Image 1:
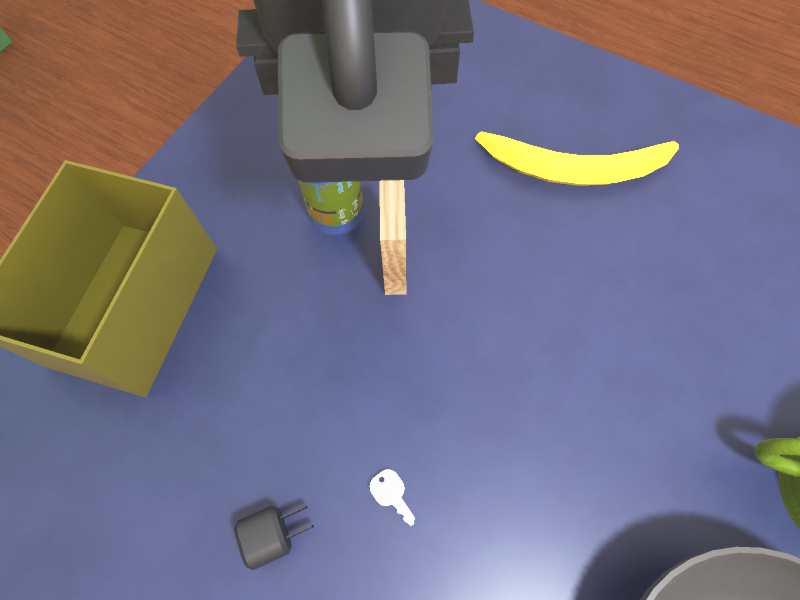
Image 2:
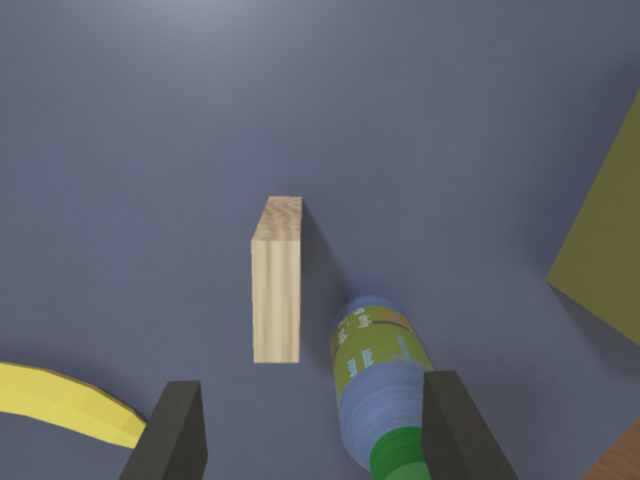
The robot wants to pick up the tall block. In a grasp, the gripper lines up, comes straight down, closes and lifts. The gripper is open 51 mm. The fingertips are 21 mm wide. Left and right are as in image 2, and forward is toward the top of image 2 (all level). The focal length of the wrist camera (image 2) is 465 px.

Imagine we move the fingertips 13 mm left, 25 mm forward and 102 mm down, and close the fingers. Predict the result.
It's held firmly, and lifts cleanly.
